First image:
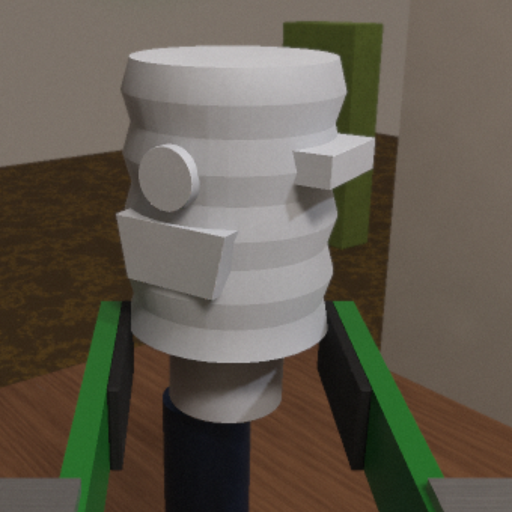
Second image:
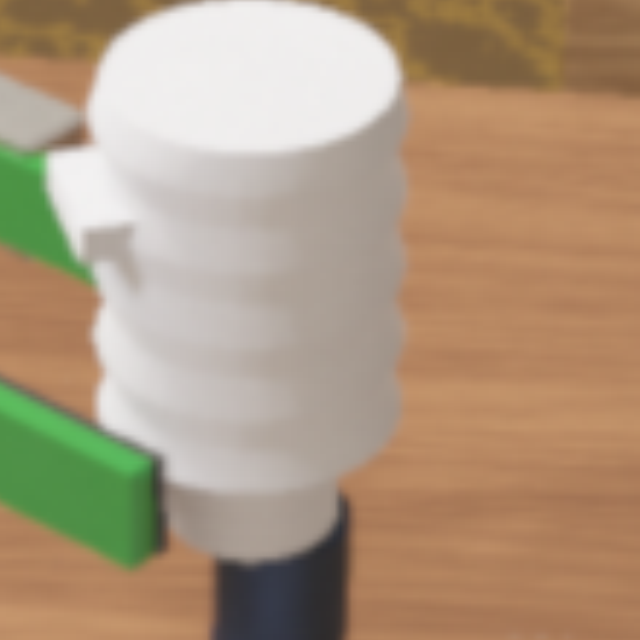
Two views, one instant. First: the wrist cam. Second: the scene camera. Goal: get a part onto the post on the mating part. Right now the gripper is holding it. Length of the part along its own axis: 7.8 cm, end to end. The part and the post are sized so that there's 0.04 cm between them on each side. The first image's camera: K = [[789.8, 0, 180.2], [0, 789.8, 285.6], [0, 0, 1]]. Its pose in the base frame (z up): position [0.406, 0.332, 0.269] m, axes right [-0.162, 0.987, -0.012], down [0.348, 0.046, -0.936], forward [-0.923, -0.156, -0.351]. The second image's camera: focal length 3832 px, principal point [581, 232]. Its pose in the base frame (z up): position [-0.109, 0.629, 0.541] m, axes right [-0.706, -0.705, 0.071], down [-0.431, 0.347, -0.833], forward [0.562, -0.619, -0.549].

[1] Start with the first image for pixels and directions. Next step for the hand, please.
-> Shift the part 4 mm left and 3 mm away from the camera. Then guide it straight on.
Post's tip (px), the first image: [206, 396]
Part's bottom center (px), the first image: [225, 394]
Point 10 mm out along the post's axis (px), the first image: [206, 359]
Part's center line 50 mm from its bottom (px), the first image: [230, 189]
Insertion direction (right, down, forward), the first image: [0.01, 0.94, 0.35]
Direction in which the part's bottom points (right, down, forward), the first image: [0.00, 0.93, 0.37]
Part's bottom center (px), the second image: [251, 508]
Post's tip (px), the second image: [283, 513]
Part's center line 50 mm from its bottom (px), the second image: [250, 236]
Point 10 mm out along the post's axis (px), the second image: [285, 461]
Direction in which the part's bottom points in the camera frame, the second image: [-0.04, 0.84, 0.55]
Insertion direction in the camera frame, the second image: [-0.07, 0.83, 0.55]
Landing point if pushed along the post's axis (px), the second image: [251, 519]
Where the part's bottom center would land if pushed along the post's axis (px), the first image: [225, 402]
